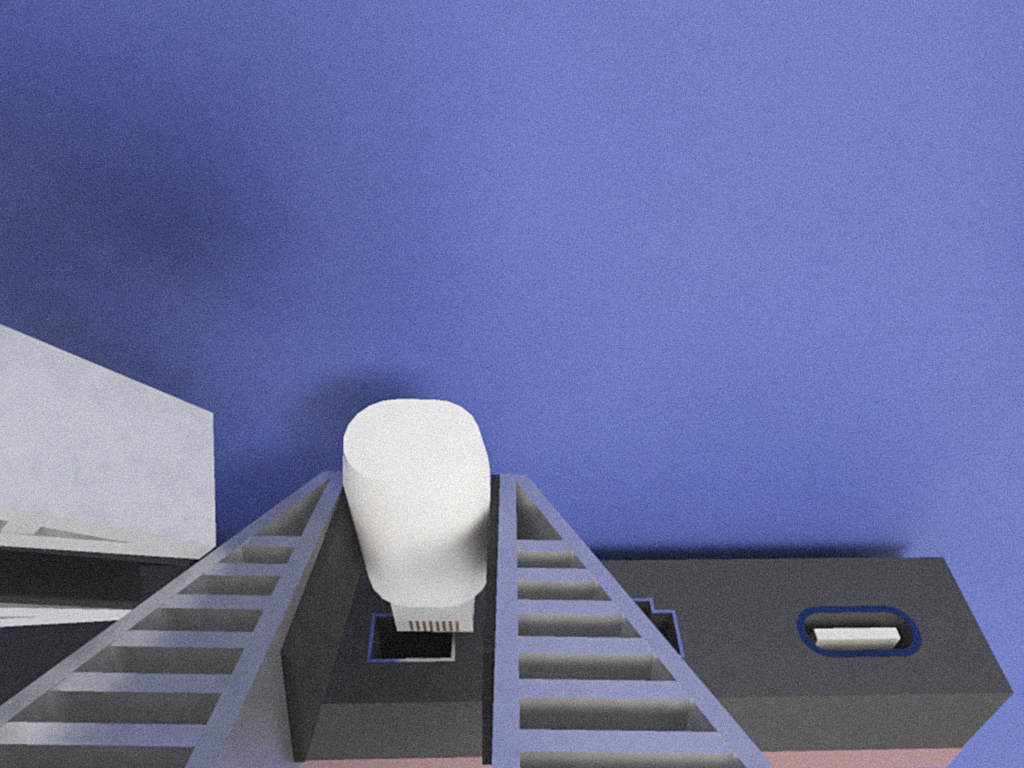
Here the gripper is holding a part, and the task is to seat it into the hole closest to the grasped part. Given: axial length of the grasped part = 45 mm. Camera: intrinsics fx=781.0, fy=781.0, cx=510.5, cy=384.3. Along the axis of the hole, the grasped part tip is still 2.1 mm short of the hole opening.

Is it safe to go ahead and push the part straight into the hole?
No. Tilt the part's back end 7 degrees to the far side, pivoting on its tip. Shift the part 4.1 mm left and 2.5 mm to the near side. Then slide it straight in.
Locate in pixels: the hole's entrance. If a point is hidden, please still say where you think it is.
(412, 636)
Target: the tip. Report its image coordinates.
(436, 611)
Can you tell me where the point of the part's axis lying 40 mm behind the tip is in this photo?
(415, 464)
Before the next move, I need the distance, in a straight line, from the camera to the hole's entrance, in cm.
12.8 cm
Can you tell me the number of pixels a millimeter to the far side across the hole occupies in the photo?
5.8
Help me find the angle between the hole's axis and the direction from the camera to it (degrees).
30 degrees
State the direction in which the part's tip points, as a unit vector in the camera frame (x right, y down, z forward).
[-0.01, 0.65, 0.76]
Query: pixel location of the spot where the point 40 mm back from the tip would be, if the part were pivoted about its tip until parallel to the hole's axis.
(421, 433)
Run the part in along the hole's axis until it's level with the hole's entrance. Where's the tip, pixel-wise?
(437, 618)
